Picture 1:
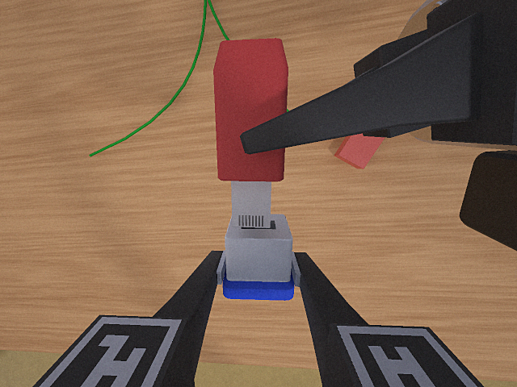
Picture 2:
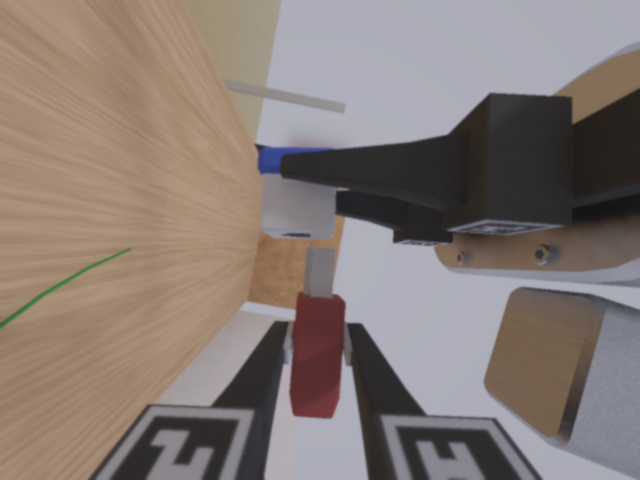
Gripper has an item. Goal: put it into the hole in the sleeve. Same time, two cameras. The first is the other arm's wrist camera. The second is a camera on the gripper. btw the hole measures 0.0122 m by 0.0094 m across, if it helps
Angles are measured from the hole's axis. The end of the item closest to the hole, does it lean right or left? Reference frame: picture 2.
It leans right.
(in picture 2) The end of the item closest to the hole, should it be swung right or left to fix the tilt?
It should be swung left.
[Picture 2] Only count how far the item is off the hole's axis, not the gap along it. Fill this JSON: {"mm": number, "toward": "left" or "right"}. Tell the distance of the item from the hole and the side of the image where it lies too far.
{"mm": 7.9, "toward": "right"}
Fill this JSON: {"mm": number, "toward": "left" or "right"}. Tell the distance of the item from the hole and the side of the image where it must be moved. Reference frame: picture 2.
{"mm": 7.9, "toward": "left"}
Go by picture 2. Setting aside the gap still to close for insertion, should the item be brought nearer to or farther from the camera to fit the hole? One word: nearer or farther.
nearer
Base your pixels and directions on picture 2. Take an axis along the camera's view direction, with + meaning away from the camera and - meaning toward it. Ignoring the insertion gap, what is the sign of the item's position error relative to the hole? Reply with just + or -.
+
